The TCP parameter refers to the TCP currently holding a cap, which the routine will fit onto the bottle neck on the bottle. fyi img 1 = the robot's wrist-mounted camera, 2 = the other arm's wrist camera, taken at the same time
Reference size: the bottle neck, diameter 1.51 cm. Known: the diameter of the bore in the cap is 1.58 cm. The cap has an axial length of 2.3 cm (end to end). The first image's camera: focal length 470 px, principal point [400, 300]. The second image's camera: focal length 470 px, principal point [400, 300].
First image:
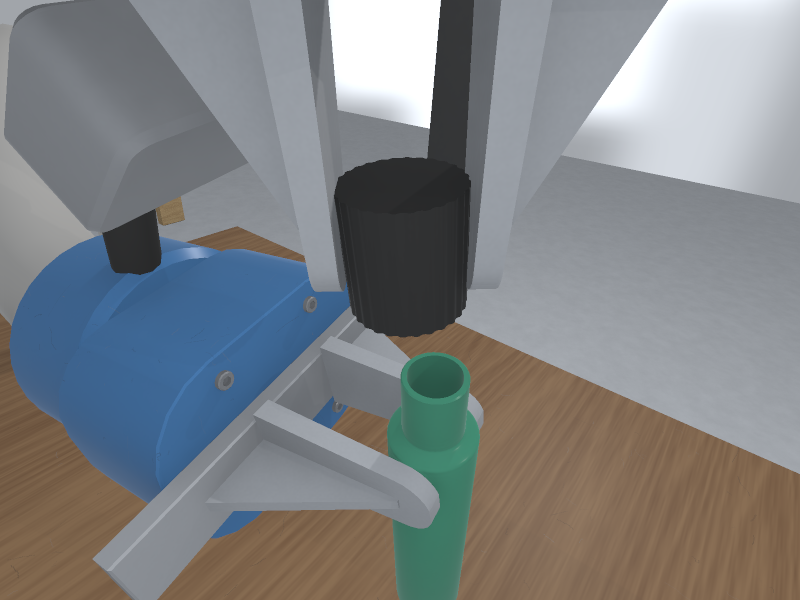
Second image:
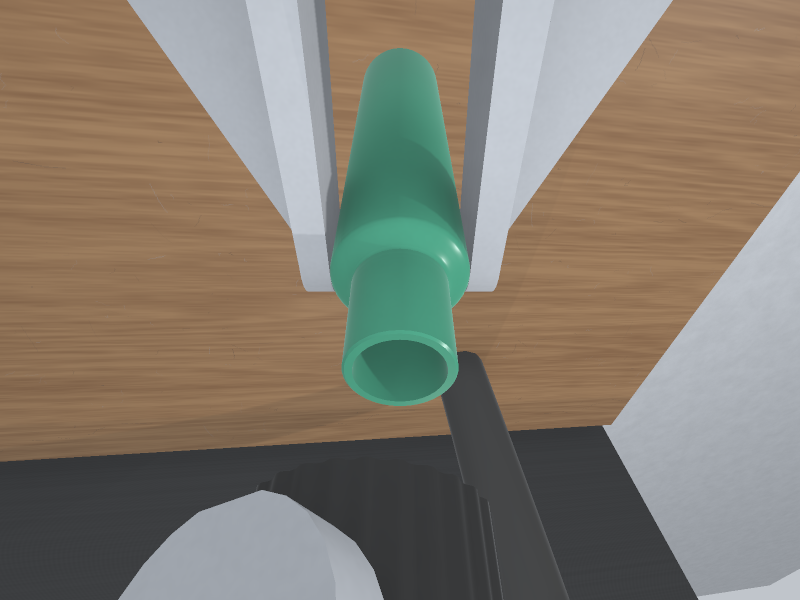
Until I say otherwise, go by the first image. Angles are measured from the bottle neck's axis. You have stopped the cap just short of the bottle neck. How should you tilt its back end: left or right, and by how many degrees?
Right, 2°
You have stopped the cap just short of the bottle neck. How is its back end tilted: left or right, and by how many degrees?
Left, 2°
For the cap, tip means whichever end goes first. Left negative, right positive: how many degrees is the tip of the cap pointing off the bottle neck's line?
2°
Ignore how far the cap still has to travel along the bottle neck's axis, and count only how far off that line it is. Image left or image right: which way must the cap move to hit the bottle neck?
Image right
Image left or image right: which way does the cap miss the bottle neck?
Image left
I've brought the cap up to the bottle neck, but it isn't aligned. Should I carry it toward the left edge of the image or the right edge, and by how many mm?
The right edge, 5.6 mm
